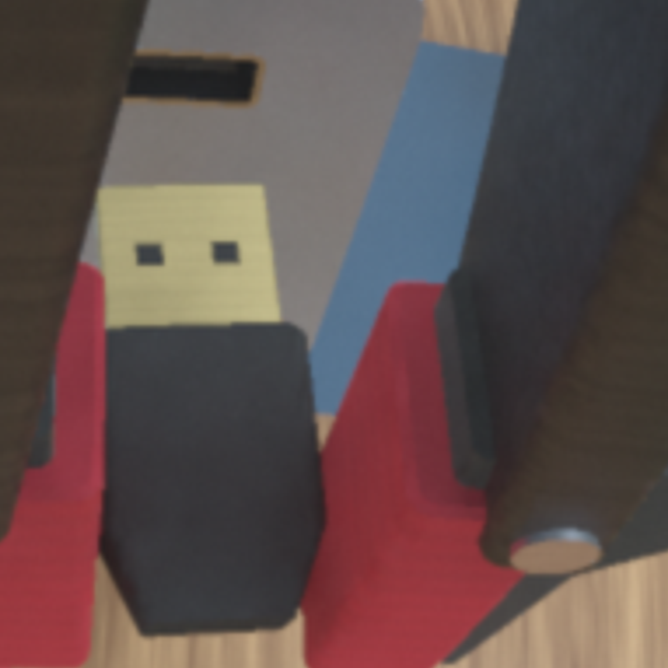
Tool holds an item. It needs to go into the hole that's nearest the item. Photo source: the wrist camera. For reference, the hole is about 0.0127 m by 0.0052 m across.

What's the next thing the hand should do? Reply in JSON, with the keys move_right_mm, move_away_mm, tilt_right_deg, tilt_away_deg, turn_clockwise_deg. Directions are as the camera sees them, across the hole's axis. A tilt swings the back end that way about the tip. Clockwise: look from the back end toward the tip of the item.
{"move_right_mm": 0.0, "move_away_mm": -0.1, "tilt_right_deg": -4, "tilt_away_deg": -9, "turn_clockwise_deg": 0}
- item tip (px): (177, 197)
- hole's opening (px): (173, 77)
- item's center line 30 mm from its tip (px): (214, 604)
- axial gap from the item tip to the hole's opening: 12.1 mm
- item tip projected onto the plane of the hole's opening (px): (173, 78)
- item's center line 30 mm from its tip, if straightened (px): (182, 586)
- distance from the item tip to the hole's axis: 0.1 mm
